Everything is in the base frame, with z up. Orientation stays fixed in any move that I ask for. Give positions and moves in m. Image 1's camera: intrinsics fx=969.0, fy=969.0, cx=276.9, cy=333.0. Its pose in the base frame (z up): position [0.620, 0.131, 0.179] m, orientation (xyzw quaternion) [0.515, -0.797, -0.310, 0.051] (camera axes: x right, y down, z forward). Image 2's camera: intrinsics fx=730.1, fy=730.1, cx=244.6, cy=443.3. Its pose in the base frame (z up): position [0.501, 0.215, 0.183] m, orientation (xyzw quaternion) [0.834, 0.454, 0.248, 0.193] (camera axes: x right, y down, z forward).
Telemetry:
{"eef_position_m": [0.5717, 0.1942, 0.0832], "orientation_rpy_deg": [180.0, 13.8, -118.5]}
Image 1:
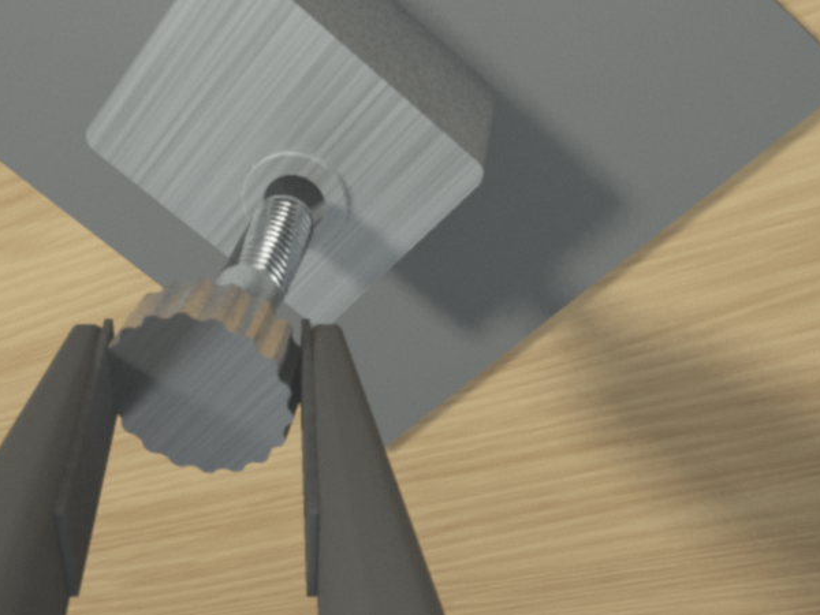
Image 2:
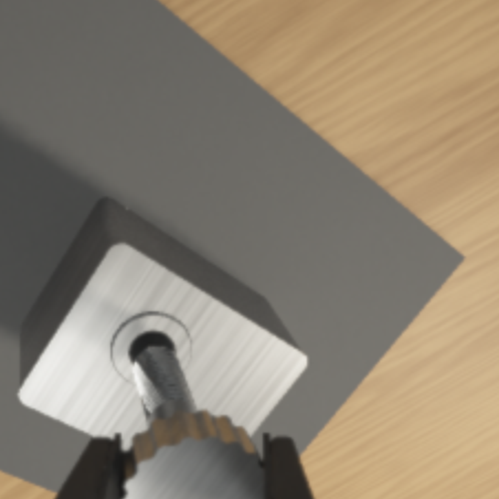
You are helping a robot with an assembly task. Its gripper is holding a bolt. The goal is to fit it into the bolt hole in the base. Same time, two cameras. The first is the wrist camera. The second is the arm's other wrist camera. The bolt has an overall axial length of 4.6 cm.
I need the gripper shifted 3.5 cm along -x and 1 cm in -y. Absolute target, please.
[0.5367, 0.1842, 0.0832]
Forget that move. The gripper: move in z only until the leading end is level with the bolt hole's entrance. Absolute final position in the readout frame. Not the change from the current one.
[0.5717, 0.1942, 0.0767]
